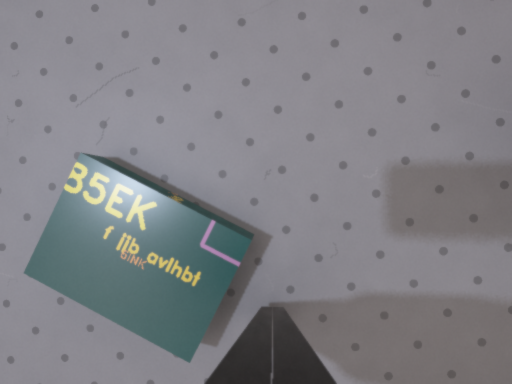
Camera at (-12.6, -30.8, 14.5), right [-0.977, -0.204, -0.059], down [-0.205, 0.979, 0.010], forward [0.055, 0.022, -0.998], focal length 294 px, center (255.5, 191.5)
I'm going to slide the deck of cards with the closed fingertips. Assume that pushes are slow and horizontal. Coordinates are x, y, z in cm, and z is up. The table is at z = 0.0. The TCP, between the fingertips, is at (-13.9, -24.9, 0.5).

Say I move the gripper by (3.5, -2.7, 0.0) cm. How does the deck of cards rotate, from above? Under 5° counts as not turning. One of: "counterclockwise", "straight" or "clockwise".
counterclockwise

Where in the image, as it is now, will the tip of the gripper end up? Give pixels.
(213, 246)

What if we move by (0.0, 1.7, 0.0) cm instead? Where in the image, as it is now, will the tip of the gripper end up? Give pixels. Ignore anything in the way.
(265, 350)
